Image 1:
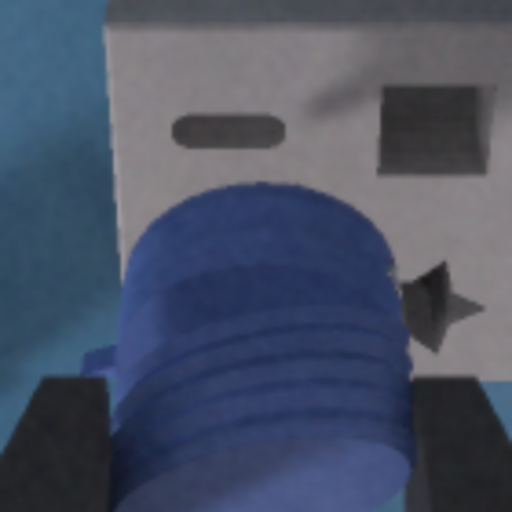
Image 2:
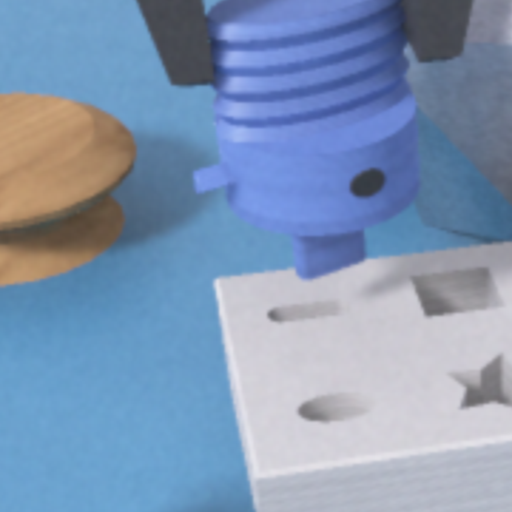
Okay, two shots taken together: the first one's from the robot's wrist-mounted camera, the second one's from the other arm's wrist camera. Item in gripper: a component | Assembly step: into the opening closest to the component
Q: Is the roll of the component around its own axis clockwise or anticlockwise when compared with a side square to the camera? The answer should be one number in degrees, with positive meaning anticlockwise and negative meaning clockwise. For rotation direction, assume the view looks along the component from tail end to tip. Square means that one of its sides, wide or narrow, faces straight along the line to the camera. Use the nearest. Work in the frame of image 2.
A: 26.3
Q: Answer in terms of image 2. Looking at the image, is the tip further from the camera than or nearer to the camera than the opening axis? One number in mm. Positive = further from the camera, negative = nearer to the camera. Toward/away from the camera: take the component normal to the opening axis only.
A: -3.3
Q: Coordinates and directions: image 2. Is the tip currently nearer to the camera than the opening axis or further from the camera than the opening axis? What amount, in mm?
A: nearer, 3.3 mm
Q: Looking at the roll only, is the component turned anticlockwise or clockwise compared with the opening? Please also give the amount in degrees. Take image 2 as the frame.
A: anticlockwise, 20.1°
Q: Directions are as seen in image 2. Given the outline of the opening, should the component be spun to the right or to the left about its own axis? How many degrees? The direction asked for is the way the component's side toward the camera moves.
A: left, 20.1°
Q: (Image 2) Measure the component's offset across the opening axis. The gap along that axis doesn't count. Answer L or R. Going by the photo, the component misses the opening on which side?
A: R
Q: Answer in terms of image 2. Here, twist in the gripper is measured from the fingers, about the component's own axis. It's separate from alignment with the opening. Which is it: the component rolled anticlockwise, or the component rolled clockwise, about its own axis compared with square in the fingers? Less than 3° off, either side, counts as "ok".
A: anticlockwise
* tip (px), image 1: (261, 204)
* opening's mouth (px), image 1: (228, 131)
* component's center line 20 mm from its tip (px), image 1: (260, 325)
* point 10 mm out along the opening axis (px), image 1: (227, 181)
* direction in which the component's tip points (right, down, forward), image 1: [0.01, -0.59, 0.81]
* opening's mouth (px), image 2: (309, 310)
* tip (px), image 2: (331, 267)
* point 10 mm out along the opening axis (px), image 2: (303, 255)
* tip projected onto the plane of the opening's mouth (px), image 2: (336, 319)
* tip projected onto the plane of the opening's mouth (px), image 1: (261, 156)
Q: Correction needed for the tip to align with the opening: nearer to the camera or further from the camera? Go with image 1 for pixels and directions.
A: nearer
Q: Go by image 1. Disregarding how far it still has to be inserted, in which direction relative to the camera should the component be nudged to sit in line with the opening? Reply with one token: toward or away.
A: toward
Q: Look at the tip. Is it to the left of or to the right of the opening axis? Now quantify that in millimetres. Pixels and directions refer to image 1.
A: right, 3.9 mm
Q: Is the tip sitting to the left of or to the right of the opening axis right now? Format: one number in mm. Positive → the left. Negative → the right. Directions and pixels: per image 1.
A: -3.9
